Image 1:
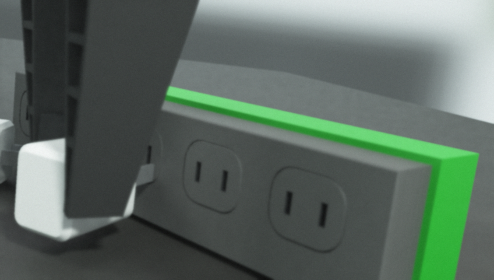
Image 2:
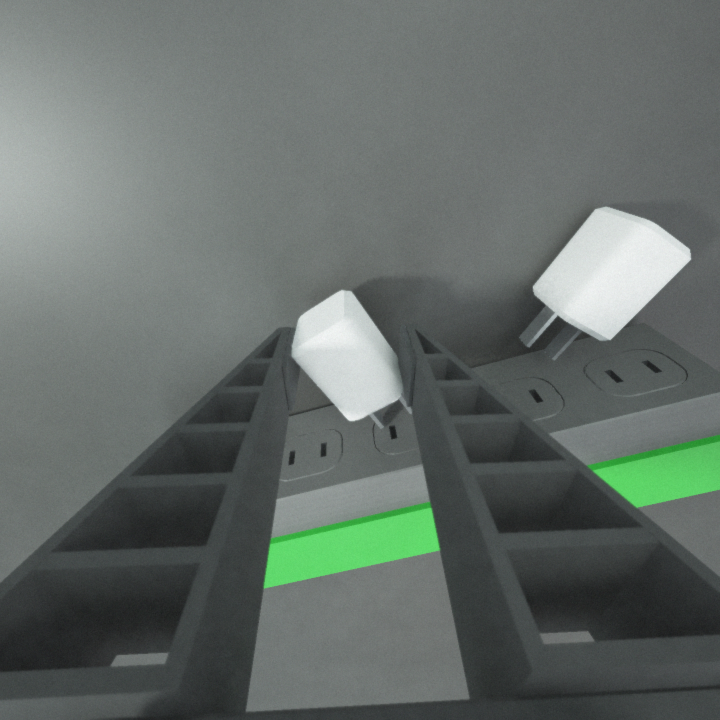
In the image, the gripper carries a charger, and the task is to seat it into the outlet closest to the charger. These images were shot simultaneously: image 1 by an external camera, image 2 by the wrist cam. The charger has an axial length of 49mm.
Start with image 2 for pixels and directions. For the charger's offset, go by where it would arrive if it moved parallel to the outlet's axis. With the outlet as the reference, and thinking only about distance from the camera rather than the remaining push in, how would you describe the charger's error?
Further from the camera than the target

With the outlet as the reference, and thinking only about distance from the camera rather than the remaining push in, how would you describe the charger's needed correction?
Closer to the camera

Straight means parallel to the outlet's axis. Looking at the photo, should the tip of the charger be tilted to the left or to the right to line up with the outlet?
To the left.

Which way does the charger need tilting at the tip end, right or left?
Left

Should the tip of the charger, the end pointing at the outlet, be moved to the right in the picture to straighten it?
No

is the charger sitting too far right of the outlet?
no
